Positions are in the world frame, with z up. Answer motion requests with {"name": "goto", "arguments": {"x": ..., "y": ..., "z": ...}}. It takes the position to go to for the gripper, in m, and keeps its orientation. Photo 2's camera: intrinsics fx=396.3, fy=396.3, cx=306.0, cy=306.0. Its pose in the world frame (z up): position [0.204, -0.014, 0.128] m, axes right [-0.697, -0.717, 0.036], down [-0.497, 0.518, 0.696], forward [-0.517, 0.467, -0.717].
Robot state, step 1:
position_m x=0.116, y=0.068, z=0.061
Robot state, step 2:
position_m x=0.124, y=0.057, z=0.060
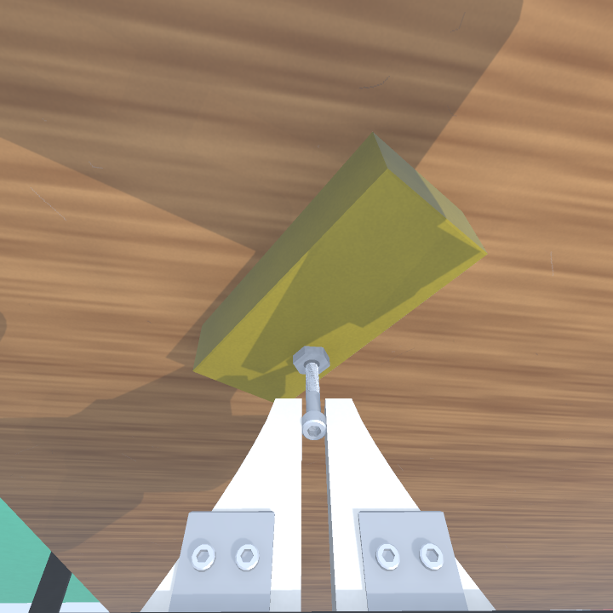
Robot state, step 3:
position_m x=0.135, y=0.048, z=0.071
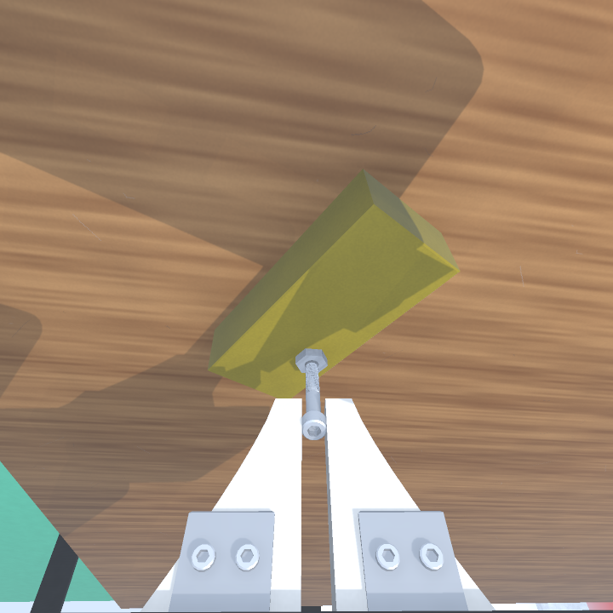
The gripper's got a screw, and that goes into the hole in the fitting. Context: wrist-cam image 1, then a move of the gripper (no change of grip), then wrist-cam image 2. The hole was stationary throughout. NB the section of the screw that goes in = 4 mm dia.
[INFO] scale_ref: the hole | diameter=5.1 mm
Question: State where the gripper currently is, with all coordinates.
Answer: x=0.135, y=0.048, z=0.071
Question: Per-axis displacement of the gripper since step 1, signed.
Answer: x=0.019, y=-0.020, z=0.010
